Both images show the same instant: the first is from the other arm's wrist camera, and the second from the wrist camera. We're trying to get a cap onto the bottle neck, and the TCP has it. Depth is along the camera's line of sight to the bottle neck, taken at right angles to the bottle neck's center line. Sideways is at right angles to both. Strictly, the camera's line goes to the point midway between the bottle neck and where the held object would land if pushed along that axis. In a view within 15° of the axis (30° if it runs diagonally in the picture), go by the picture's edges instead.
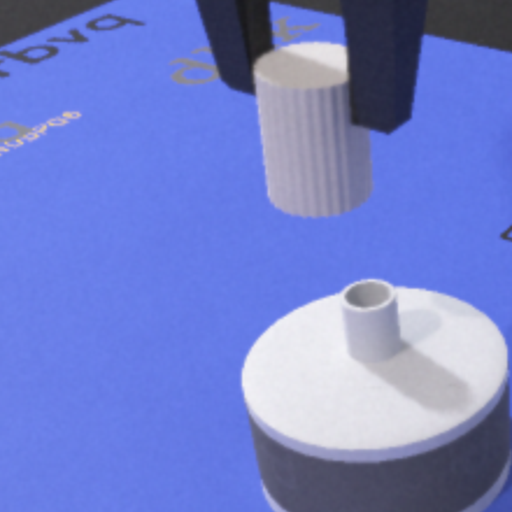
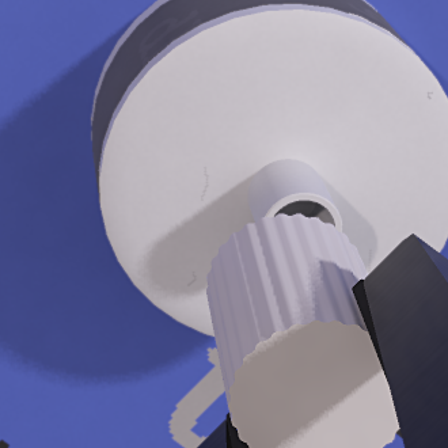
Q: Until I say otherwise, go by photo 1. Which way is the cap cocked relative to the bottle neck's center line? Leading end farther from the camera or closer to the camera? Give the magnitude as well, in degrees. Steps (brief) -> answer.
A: Leading end at (321, 190)
20 mm back along its center line: (312, 85)
If it were straight, that would be at (306, 84)
The difference has a component of 1.5 px closer to the camera
At about 2.44 px/mm, that's 1.5 / 2.44 = 0.6 mm
Its tail end leans asin(0.6 / 20) = 2° that way, so its leading end points farther from the camera
=> farther, 2°
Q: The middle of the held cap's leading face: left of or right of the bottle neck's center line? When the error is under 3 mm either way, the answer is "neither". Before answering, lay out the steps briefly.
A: Leading end at (321, 190), bottle neck at (368, 294)
Gap along the axis ≈ 27.7 mm
Pushed straight on, it lands at (338, 320)
Its miss has a component of 32.7 px left
Scale that way ≈ 5.29 px/mm
Offset = 32.7 / 5.29 = 6.2 mm
=> left
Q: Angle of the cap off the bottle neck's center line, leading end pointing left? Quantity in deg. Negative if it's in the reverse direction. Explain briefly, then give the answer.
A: Leading end at (321, 190)
20 mm back along its center line: (312, 85)
If it were straight, that would be at (306, 84)
The difference has a component of 4.9 px right
At about 6.11 px/mm, that's 4.9 / 6.11 = 0.8 mm
Its tail end leans asin(0.8 / 20) = 2° that way, so its leading end points left
=> +2
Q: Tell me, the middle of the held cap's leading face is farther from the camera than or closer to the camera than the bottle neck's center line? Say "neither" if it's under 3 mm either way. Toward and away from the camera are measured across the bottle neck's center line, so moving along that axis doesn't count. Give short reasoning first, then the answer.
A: Photo 1: leading end at (321, 190), bottle neck at (368, 294)
Photo 2: leading end at (285, 284), bottle neck at (302, 230)
Let g be the gap along the axis, d the offset away from photo 1's camera, and s the offset to the right in photo 1
s ≈ -6.2 mm
In photo 1 it looks 19.0 mm out along the axis: 0.83 g + 0.55 d + 0.01 s = 19.0
In photo 2 it looks -4.3 mm across the axis (right is positive): 0.92 d - 0.4 s = -4.3
Solving: g = 27.8 mm, d = -7.4 mm
=> closer
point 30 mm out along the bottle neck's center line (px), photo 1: (352, 155)
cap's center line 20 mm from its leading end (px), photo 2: (313, 379)
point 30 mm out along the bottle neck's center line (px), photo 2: (351, 338)
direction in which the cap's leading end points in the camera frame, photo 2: [0.04, -0.38, 0.92]
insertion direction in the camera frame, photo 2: [0.01, -0.34, 0.94]
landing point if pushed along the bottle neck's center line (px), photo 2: (248, 190)
